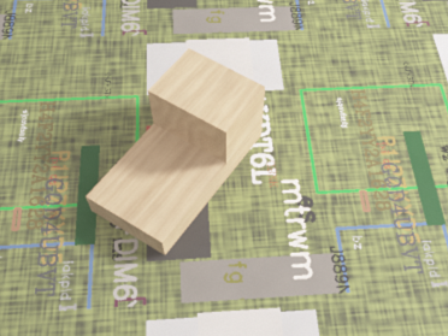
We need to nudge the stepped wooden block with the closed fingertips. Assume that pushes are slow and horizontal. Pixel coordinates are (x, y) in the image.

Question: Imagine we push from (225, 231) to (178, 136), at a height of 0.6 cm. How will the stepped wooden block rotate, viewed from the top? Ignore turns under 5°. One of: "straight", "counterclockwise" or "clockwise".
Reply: clockwise
